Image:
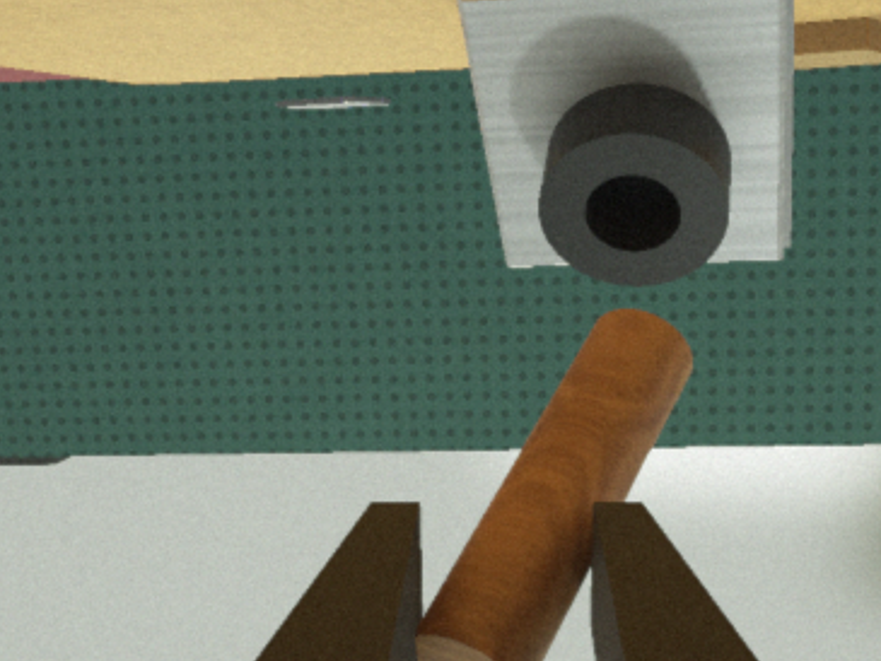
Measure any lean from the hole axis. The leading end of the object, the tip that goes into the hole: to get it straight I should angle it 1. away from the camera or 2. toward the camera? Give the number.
1
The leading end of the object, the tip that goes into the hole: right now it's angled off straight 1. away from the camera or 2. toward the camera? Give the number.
2
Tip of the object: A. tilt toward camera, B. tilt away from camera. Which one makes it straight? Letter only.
B
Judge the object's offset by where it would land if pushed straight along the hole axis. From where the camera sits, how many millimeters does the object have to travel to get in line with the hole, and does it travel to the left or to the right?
3.1 mm, to the left
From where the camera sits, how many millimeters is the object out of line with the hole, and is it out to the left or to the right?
3.1 mm, to the right
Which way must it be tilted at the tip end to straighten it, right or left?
left
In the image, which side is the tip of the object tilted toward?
Right
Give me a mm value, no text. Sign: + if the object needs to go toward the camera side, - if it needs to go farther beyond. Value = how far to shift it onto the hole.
-2.9
